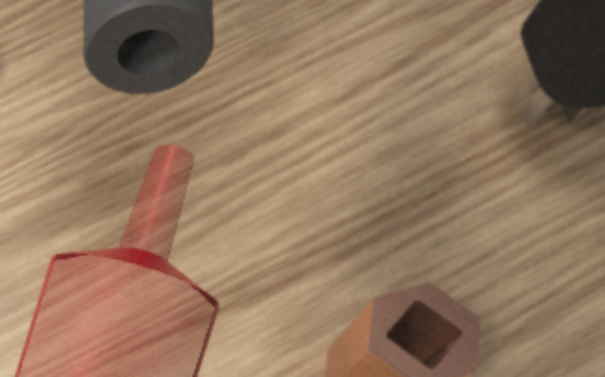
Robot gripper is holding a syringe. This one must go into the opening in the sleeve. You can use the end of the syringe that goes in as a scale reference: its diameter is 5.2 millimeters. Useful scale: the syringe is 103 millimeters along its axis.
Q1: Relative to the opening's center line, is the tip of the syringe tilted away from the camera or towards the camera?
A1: Towards
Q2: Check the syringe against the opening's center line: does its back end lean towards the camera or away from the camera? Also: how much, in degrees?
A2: Away, 13°
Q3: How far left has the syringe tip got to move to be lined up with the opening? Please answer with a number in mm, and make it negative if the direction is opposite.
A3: 2.4
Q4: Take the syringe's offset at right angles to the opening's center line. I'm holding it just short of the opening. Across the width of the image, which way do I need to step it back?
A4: To the left.
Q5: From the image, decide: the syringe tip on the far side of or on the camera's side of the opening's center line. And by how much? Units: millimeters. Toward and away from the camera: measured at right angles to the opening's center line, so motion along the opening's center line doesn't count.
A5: Far side, 1.2 mm
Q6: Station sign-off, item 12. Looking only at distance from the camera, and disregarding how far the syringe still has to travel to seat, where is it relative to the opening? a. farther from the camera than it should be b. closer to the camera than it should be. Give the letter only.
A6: a
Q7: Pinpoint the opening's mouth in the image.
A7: (147, 53)
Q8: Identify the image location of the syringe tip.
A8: (174, 153)
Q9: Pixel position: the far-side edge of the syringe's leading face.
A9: (176, 161)
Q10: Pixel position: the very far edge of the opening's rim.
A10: (148, 74)
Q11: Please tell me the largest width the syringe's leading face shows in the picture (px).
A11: 41 px
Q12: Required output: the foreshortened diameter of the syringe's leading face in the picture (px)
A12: 15 px
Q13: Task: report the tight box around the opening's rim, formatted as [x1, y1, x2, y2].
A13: [117, 30, 178, 74]
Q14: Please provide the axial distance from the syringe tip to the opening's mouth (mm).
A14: 11.4 mm
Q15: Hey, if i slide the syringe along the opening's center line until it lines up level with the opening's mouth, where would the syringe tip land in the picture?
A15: (171, 58)
